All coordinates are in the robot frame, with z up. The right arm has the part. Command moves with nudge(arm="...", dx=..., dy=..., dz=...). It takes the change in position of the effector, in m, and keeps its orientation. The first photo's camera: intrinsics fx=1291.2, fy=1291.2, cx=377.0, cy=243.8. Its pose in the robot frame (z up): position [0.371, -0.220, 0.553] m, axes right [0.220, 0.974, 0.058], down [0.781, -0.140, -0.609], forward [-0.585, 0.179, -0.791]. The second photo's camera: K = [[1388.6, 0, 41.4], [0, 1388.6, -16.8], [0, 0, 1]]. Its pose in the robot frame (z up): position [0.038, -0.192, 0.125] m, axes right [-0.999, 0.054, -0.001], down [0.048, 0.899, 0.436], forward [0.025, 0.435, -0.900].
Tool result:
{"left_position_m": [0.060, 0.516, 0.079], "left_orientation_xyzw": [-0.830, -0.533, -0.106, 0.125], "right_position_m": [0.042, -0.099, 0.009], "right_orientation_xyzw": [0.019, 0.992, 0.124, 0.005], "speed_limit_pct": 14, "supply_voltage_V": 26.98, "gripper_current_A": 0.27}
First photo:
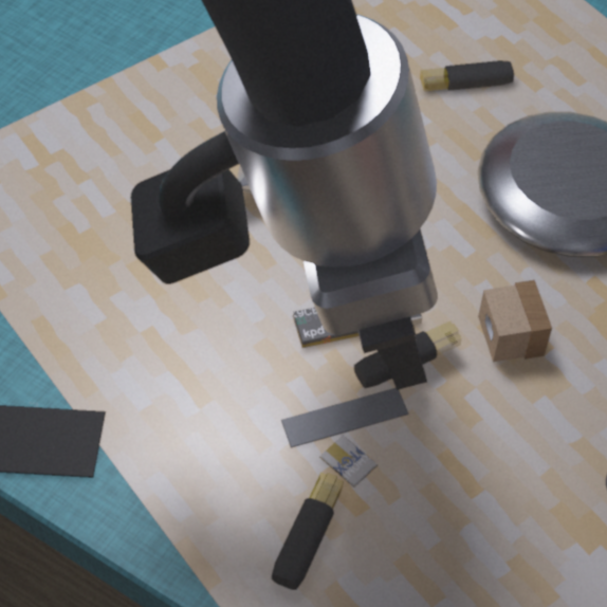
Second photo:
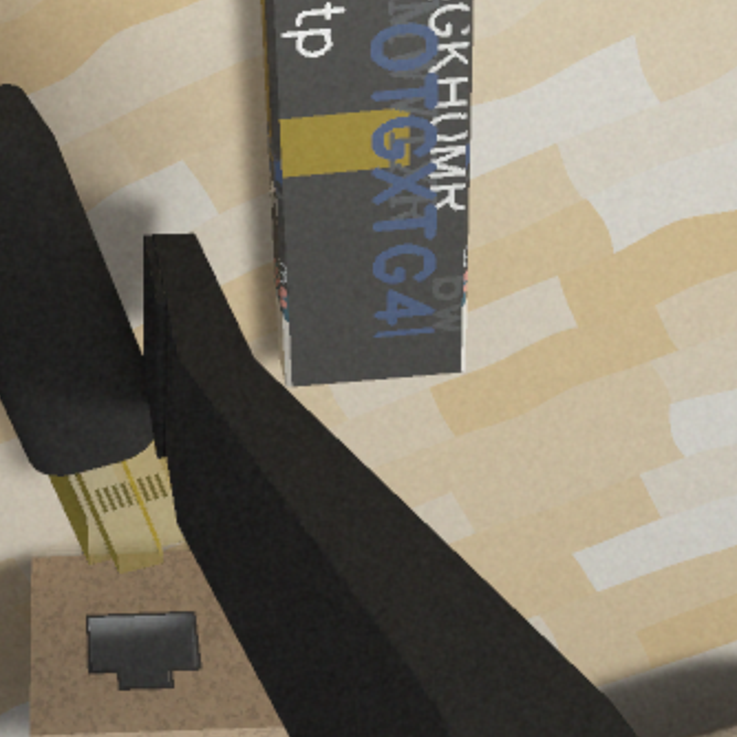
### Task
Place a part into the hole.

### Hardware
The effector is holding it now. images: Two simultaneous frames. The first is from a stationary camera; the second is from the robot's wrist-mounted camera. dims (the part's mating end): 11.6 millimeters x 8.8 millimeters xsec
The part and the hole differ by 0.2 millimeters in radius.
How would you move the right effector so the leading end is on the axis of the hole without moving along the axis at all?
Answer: nudge(arm="right", dx=0.000, dy=0.000, dz=0.000)
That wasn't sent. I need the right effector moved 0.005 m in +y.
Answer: nudge(arm="right", dx=0.000, dy=0.005, dz=0.000)
